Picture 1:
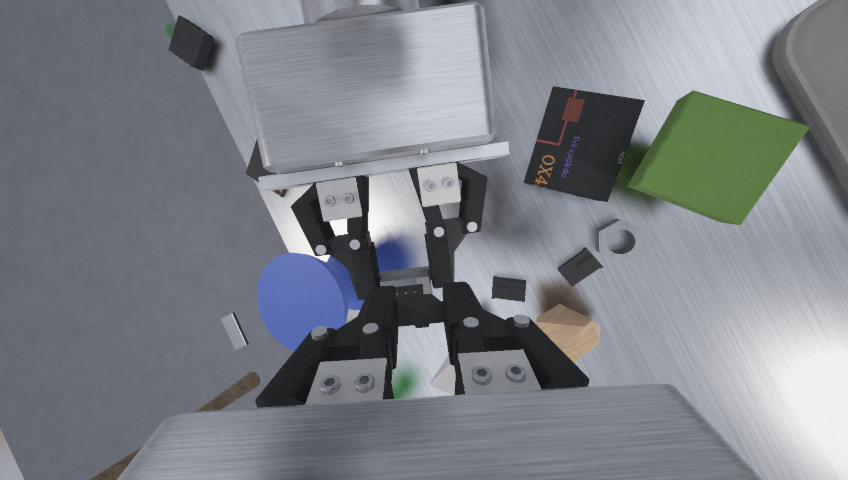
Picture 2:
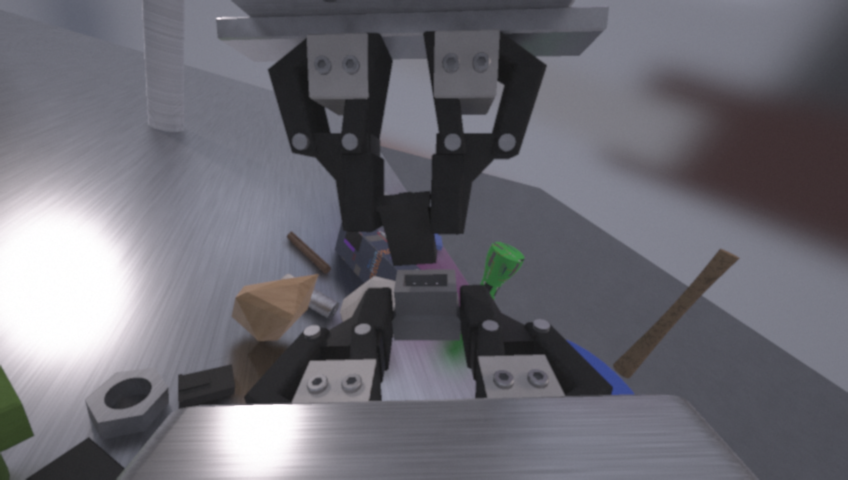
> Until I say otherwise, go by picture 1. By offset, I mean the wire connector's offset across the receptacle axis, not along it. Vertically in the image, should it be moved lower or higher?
Higher
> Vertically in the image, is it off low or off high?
Low
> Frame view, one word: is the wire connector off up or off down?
down
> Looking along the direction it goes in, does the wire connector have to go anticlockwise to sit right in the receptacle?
Yes
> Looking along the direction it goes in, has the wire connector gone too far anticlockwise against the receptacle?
No
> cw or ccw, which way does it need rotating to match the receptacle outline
ccw
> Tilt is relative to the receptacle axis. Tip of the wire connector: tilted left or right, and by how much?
Left by 6°
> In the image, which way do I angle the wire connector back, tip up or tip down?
Tip up
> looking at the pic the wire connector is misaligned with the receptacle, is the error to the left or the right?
to the right
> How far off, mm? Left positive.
-3.7 mm
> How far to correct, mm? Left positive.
3.7 mm
